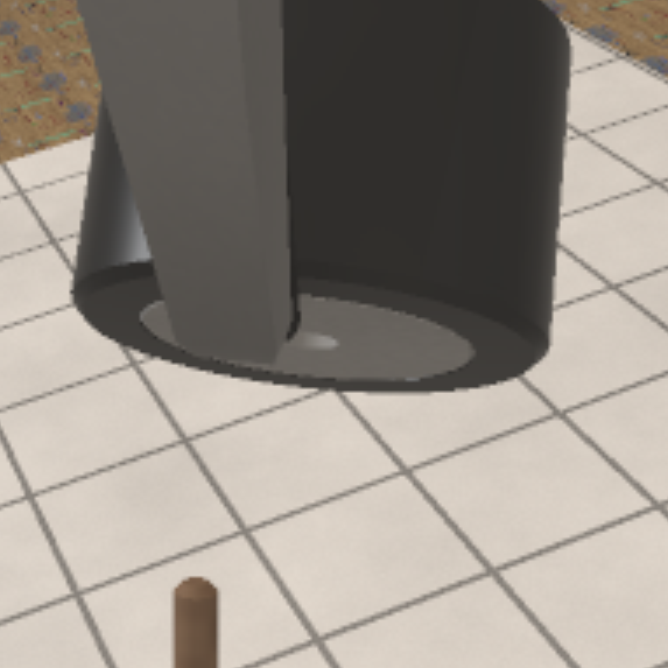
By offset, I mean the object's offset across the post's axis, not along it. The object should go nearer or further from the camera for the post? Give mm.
Further, 3.1 mm.
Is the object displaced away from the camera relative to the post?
No
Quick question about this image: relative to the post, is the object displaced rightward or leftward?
It's displaced rightward.
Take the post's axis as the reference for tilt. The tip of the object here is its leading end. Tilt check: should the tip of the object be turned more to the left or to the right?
right
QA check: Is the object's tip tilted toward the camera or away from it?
The tip is tilted 26° toward the camera.
